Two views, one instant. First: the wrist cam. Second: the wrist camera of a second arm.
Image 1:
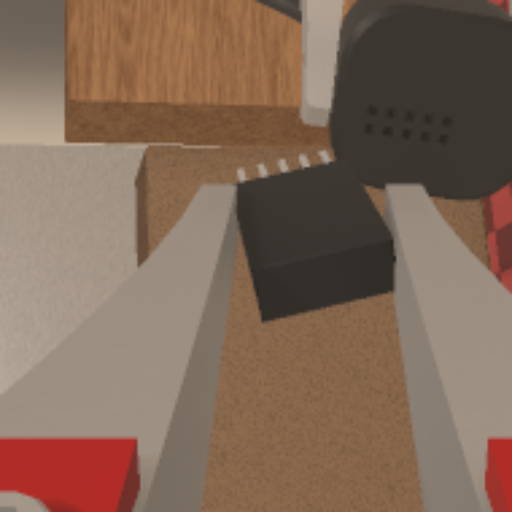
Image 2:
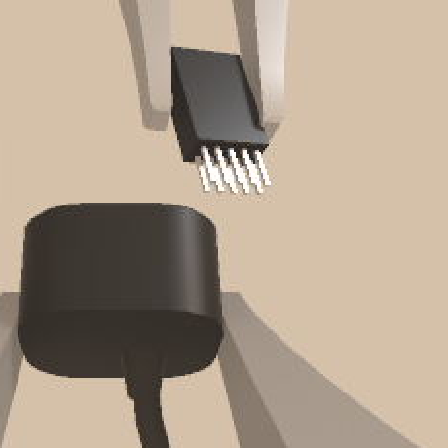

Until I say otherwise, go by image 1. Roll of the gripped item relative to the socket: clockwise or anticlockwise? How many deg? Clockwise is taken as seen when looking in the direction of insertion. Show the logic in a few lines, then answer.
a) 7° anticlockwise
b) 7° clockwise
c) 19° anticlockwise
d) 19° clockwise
Across its leading end, its midline runs from (239,181) to (327,162)
Matched to the socket, that would run from (238,168) to (327,175)
So it's rolled about 19° anticlockwise
=> c
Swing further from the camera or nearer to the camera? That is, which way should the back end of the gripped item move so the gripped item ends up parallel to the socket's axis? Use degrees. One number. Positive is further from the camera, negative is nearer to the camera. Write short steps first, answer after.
If it were straight, the gripped item would be seen about 20° from end-on
It's seen about 23° from end-on
Its back end leans 23 - 20 = 3° further from the camera, so its leading end points nearer to the camera
=> -3
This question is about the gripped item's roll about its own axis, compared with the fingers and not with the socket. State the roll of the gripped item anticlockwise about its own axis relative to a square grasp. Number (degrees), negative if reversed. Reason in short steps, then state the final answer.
Across its leading end, its midline runs from (239,181) to (327,162)
Square in the fingers, that would run from (238,175) to (327,169)
So it's rolled about 10° anticlockwise
=> +10
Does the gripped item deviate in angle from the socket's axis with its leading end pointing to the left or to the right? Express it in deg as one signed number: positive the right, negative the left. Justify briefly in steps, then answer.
Leading end at (283,172)
20 mm back along its center line: (312,242)
If it were straight, that would be at (278,238)
The difference has a component of 32.3 px to the right
At about 9.76 px/mm, that's 32.3 / 9.76 = 3.3 mm
Its back end leans asin(3.3 / 20) = 9° that way, so its leading end points to the left
=> -9
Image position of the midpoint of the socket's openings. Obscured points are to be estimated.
(408,125)
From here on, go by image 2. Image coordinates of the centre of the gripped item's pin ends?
(237,188)
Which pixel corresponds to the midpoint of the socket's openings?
(141,256)
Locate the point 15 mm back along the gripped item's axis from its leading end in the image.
(216,118)
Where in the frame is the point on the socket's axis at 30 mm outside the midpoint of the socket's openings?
(139,102)
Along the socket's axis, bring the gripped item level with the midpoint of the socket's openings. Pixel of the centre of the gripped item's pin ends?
(243,268)
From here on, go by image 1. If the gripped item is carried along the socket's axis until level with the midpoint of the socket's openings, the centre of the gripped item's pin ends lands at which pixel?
(286,134)
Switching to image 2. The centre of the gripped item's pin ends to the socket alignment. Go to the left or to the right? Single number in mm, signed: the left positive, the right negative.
+15.6
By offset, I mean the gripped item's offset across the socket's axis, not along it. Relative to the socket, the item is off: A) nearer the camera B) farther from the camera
B
